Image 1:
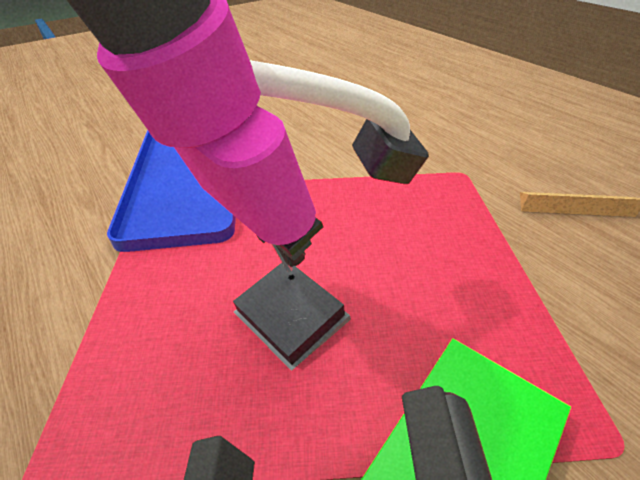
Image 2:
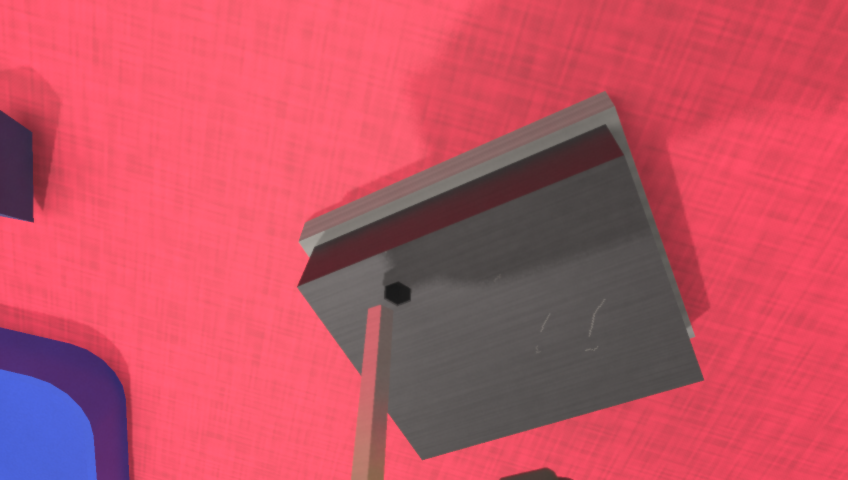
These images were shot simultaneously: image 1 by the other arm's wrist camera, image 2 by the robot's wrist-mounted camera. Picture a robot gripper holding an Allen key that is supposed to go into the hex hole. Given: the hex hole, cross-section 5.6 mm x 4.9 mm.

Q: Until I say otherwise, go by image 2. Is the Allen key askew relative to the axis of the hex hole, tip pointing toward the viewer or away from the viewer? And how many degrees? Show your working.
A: If it were straight, the Allen key would be seen about 39° from end-on
It's seen about 47° from end-on
Its tail end leans 47 - 39 = 8° away from the viewer, so its tip points toward the viewer
Final answer: 8° toward
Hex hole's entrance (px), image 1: x=291, y=277
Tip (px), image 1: x=289, y=269
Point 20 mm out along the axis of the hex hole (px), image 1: x=287, y=261
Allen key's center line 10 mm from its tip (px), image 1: x=285, y=263
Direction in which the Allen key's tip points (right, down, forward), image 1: [0.22, 0.56, 0.80]
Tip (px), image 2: x=380, y=313
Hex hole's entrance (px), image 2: x=397, y=294
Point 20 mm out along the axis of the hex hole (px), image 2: x=385, y=364
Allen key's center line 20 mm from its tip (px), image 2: x=373, y=404
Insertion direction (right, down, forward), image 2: [0.06, -0.51, 0.86]
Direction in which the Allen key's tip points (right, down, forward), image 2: [0.00, -0.63, 0.78]
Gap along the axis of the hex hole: 6.6 mm
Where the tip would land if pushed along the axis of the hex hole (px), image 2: x=384, y=292
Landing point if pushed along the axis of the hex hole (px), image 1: x=290, y=274
